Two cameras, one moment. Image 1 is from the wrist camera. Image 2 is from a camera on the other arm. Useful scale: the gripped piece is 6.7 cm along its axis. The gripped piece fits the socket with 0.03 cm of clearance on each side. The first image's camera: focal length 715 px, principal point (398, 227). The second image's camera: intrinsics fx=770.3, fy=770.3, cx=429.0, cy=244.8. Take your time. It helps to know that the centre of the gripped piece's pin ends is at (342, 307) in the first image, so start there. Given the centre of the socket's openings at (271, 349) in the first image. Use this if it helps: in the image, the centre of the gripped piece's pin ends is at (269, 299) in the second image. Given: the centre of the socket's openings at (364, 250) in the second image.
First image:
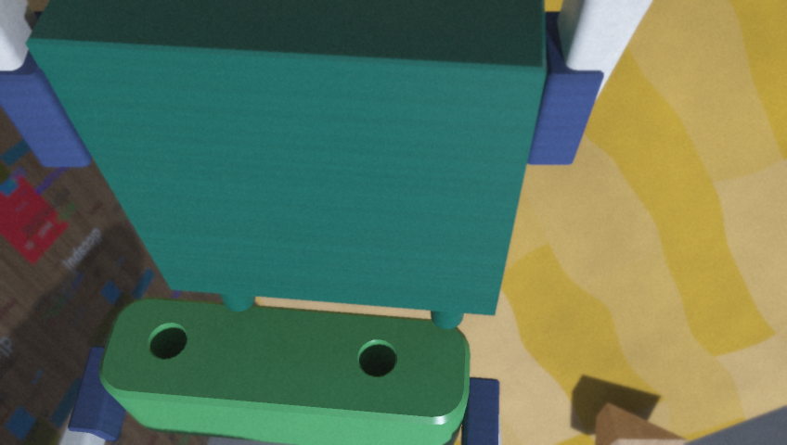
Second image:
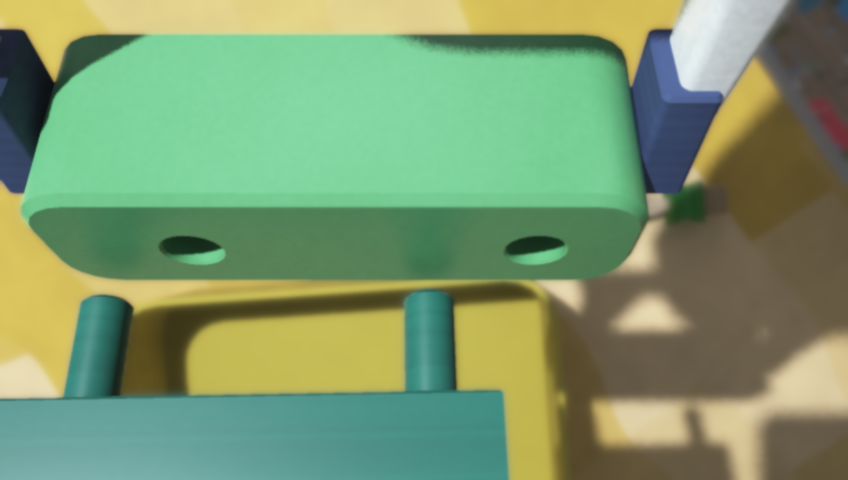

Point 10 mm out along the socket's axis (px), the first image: (263, 326)
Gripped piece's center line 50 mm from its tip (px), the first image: (308, 121)
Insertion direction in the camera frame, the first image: [0.00, 0.53, 0.85]
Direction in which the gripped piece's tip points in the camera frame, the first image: [0.02, 0.55, 0.83]
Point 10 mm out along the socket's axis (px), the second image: (360, 336)
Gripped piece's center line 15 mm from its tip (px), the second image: (260, 425)
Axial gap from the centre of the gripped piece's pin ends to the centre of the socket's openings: 2 mm
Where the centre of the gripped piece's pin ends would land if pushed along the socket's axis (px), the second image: (271, 281)
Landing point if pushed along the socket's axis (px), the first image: (343, 312)
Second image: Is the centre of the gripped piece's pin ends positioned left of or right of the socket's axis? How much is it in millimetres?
Left, 10 mm
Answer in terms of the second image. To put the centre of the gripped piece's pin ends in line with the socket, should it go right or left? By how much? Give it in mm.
Right, 10 mm
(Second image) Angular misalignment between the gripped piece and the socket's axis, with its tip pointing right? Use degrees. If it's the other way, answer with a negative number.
-1.4
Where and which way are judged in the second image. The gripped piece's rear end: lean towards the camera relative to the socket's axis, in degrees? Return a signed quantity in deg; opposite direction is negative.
-1.0
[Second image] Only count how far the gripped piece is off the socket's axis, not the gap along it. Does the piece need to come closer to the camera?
Yes.
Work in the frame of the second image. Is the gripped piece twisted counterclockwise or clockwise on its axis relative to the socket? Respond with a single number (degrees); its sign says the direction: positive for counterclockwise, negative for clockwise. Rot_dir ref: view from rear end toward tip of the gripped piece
-0.7
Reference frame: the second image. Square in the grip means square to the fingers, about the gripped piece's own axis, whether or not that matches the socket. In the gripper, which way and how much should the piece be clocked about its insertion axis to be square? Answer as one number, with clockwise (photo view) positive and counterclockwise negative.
-6.4°
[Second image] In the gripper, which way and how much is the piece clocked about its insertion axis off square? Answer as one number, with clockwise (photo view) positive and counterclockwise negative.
6.4°
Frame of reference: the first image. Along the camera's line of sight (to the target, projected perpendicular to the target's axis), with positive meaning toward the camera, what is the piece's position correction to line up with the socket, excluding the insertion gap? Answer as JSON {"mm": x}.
{"mm": 3}
